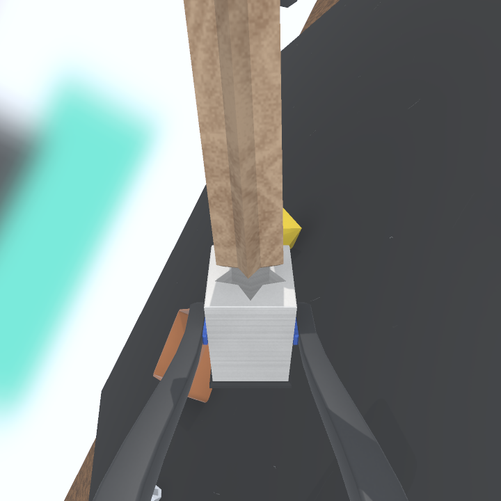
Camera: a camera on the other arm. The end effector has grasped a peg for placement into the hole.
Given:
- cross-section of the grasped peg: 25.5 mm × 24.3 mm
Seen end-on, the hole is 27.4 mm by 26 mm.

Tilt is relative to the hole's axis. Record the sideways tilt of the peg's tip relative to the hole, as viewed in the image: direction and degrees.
Right, 3°
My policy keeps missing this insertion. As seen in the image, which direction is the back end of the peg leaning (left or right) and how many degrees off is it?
Left, 3 degrees
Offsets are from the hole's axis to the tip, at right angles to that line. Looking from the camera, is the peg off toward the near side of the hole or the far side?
Far side
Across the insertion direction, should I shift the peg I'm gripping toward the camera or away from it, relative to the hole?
I should shift it toward the camera.
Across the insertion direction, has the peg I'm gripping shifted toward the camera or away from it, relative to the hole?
It has shifted away from the camera.
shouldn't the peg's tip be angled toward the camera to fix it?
no
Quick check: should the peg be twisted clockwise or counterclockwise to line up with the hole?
counterclockwise
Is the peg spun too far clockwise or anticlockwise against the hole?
clockwise
